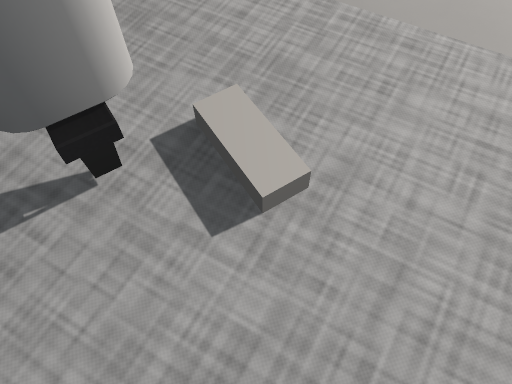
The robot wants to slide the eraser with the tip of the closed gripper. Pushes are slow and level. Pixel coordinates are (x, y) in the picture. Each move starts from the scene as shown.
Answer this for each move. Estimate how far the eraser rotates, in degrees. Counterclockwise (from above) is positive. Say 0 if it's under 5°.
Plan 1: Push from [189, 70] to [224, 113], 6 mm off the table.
0
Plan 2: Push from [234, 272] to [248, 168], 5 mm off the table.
14
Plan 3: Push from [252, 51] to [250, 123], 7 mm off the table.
15
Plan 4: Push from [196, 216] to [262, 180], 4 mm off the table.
21
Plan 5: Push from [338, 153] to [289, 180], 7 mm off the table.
-19
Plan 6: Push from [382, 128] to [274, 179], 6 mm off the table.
-27
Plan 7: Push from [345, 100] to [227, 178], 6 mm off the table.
-39
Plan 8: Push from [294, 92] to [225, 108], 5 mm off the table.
25
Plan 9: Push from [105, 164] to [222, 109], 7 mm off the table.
-26
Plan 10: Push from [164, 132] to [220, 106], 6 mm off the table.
-26
